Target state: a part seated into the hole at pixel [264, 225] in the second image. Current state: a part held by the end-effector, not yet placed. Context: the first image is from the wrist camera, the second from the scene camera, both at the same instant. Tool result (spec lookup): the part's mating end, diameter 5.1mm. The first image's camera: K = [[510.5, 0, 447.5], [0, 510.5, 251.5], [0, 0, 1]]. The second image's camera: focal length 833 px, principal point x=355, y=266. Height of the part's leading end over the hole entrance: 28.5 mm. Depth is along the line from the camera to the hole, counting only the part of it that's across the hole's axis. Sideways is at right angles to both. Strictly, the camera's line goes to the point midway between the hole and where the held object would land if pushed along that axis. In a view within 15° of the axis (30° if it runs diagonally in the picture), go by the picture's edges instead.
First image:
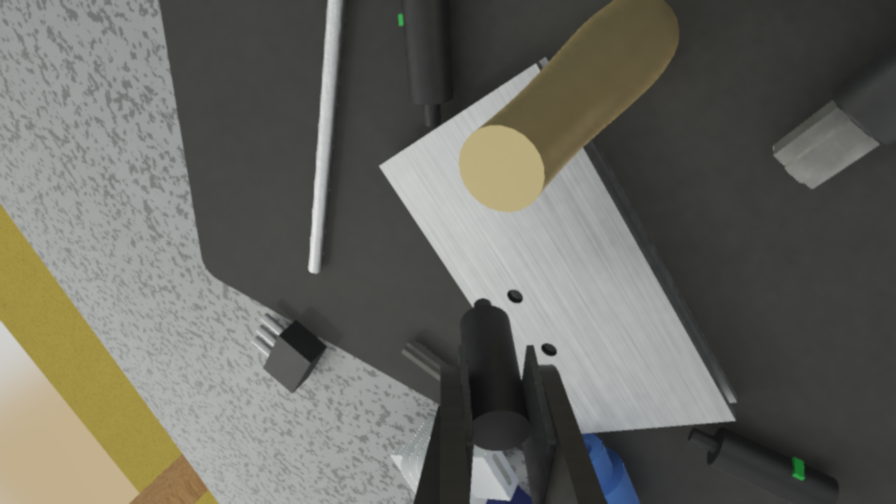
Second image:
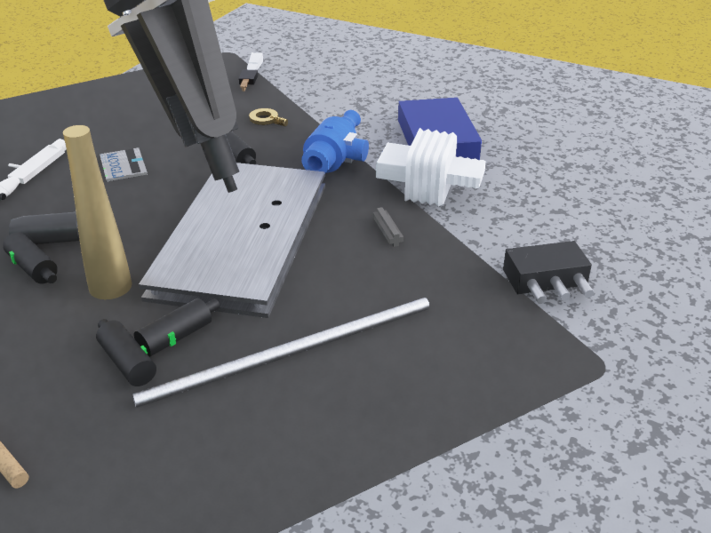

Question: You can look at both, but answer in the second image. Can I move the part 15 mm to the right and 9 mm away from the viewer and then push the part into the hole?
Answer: Not yet. Tilt the part's rear end 16° to the right and 25° toward the viewer, pivoting on its leading end. Then make that move, and slide it straight in.
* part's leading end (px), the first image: x=482, y=304
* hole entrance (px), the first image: x=515, y=296
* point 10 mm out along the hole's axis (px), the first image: x=503, y=313
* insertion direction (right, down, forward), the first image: [0.46, -0.49, 0.74]
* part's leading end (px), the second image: x=232, y=191
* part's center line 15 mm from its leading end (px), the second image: x=221, y=162
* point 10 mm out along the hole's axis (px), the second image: x=263, y=209
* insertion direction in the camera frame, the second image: [0.00, 0.80, 0.60]
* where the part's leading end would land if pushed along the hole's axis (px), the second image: x=237, y=238
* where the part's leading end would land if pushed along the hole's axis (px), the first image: x=519, y=253
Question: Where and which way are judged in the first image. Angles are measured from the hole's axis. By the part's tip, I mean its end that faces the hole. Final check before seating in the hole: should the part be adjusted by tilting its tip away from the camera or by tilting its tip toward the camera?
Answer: It should be adjusted by tilting its tip 12° toward the camera.
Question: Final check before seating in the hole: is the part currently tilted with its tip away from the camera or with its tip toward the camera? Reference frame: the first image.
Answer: It is tilted with its tip 12° away from the camera.
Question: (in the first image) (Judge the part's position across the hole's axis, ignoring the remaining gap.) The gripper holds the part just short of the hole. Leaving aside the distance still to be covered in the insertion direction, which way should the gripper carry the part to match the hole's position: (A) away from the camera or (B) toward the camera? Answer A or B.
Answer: A
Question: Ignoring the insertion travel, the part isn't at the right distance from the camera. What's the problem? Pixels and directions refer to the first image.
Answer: It's too close to the camera.
